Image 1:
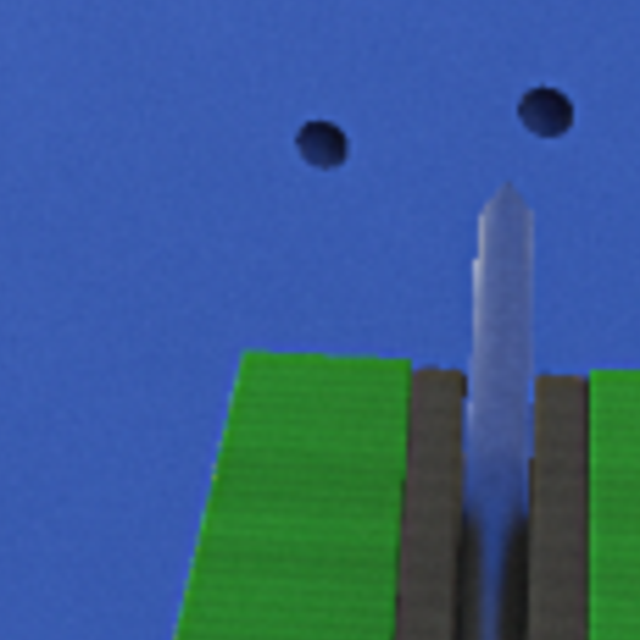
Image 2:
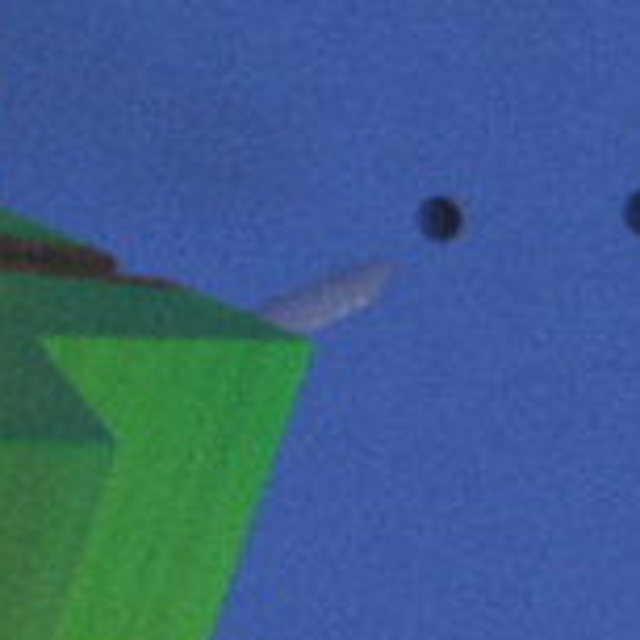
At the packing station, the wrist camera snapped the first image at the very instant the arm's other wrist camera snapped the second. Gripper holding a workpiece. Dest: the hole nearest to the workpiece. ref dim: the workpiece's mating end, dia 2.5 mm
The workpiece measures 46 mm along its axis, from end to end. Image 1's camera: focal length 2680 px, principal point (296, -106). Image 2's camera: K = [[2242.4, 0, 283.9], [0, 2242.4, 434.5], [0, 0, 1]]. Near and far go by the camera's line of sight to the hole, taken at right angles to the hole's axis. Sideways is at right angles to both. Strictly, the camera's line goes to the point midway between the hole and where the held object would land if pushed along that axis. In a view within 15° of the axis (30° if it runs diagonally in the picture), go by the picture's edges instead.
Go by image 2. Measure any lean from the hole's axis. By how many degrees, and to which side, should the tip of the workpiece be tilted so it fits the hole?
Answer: 13.8° to the left

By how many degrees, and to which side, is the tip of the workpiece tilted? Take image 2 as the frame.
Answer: 13.8° to the right

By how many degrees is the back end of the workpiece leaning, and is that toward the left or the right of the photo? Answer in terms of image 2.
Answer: 13.8°, toward the left.
